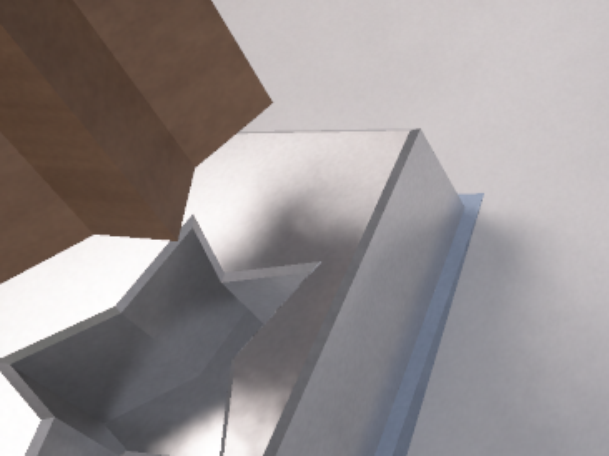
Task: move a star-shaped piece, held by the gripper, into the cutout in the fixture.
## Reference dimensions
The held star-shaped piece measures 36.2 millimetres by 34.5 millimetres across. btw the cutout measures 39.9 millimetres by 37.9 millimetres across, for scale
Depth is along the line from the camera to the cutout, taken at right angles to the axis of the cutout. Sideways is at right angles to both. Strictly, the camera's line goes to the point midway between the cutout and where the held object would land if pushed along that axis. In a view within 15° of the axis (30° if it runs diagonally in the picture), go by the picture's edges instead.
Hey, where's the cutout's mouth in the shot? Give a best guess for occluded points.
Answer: (149, 358)
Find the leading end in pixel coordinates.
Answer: (127, 173)
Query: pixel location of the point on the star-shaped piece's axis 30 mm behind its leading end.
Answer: (11, 31)
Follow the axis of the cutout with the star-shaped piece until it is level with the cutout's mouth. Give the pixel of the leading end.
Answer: (199, 246)
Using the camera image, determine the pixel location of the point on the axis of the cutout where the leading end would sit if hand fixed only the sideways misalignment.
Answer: (61, 291)
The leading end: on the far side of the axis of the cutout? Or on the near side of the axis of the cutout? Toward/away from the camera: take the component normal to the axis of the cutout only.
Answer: Far side
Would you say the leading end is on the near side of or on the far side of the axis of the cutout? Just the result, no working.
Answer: Far side
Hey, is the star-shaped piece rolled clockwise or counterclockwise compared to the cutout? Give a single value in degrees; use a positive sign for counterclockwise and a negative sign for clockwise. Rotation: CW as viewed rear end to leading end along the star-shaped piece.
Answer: 0
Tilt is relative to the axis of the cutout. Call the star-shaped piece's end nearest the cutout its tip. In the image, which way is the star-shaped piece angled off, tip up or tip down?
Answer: Tip down
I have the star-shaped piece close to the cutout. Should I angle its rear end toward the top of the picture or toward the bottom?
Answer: Bottom
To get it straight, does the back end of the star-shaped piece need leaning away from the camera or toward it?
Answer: Toward the camera
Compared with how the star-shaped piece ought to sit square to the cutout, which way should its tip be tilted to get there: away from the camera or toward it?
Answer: Away from the camera
